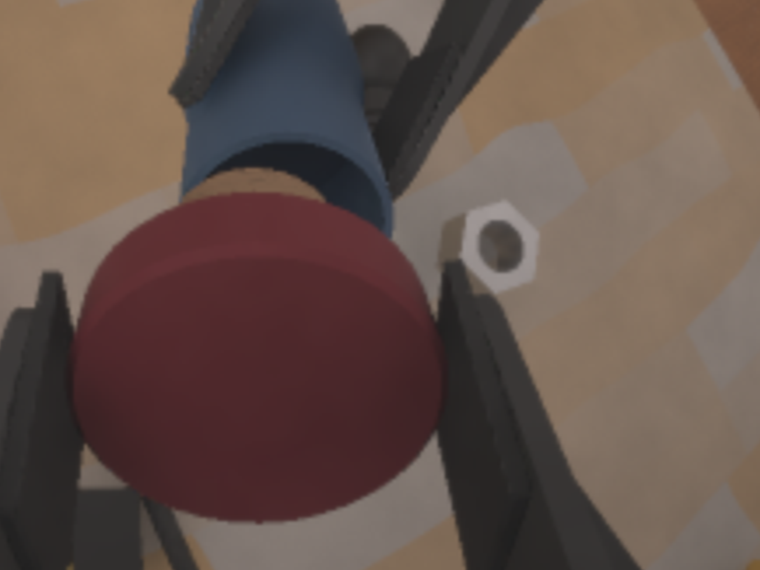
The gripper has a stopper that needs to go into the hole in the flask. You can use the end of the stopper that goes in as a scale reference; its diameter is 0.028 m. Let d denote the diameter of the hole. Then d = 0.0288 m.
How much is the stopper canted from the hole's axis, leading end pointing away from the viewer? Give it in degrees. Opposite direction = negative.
3

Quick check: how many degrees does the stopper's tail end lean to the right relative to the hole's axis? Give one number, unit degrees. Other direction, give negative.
0

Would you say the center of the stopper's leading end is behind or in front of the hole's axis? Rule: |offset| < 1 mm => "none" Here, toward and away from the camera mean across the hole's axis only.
in front

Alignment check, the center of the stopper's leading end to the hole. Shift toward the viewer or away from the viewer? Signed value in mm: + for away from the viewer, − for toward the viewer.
4

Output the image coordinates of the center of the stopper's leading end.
x=253, y=243

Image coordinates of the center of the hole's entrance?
x=286, y=227

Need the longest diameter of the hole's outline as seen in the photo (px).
197 px

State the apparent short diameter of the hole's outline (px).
162 px

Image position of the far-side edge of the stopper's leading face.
x=259, y=312

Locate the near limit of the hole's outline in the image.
x=280, y=141

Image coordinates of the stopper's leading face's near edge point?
x=247, y=168

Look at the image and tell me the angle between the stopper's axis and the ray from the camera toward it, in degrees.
30°

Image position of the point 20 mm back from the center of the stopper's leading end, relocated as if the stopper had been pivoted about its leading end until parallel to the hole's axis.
x=257, y=333

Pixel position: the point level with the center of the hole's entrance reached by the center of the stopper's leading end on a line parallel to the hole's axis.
x=251, y=204
